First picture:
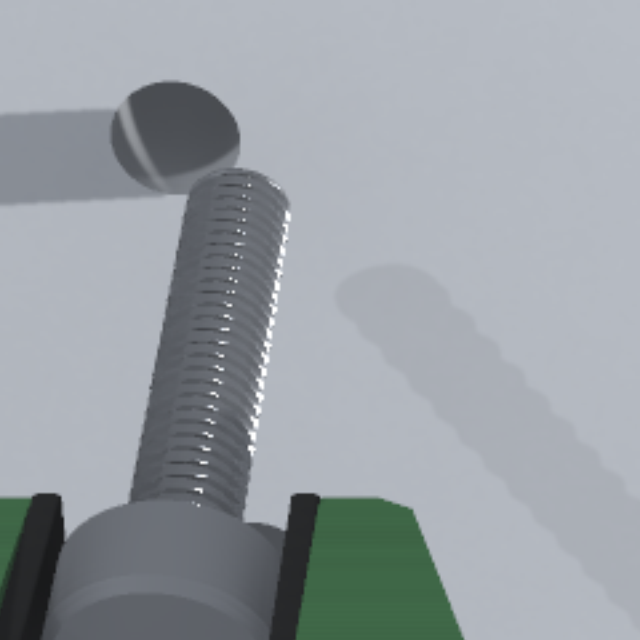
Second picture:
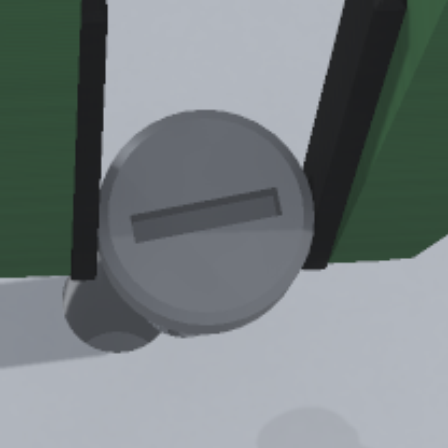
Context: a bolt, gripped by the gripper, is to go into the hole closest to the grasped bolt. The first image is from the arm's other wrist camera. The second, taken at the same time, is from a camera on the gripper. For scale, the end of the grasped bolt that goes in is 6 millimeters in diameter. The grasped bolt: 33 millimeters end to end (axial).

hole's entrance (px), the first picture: (175, 138)
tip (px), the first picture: (238, 205)
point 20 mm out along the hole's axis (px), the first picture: (119, 326)
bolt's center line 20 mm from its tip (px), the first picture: (194, 462)
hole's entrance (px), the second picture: (117, 300)
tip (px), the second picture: (182, 294)
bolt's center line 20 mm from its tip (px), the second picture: (195, 251)
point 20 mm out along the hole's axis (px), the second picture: (117, 198)
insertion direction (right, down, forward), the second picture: [0.00, 0.27, 0.96]
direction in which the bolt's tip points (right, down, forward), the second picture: [-0.01, 0.09, 1.00]
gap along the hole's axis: 5 mm
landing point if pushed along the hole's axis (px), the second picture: (180, 316)
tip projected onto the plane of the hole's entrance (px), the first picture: (249, 161)
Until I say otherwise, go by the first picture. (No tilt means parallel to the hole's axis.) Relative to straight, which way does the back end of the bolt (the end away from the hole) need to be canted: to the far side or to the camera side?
Camera side
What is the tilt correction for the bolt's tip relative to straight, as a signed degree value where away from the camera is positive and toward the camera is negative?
+10°
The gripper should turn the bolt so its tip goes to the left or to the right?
So the tip goes to the right.
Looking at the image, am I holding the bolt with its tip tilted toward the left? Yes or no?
Yes
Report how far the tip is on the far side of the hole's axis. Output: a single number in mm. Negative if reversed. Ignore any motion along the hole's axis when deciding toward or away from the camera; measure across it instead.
0
